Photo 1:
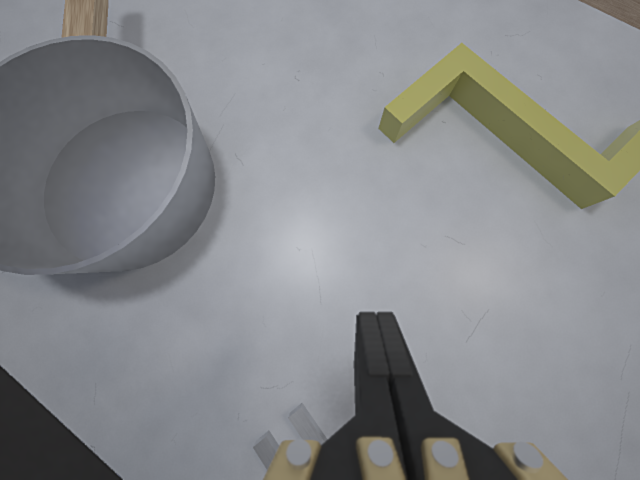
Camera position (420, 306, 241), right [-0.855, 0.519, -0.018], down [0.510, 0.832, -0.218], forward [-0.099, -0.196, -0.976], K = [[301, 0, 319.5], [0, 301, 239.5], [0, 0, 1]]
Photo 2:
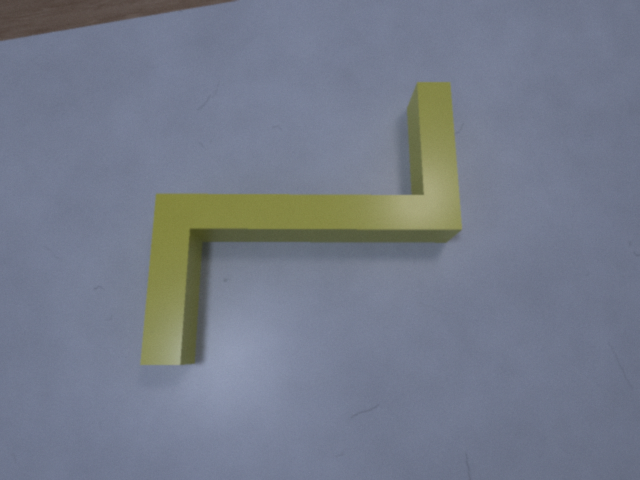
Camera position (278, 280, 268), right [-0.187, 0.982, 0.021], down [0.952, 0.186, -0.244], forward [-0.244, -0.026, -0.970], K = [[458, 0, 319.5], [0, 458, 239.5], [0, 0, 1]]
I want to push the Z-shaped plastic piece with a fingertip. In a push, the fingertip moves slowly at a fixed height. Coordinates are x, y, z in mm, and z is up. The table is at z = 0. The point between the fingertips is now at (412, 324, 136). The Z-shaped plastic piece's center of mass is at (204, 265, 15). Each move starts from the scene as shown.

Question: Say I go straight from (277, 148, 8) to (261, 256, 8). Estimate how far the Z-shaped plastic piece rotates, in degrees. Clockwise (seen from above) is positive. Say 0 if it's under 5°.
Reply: -32

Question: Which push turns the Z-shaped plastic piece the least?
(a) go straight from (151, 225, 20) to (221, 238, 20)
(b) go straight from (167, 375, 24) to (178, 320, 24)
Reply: (b)

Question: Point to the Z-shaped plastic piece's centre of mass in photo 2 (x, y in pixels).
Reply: (308, 219)

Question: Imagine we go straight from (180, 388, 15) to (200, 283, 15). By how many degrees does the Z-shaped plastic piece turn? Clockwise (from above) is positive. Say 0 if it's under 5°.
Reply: 0

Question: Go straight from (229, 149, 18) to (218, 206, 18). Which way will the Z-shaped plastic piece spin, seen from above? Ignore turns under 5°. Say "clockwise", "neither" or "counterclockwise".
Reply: neither

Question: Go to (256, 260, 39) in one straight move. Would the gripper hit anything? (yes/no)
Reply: no

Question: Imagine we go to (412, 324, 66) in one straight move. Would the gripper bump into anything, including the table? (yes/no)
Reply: no
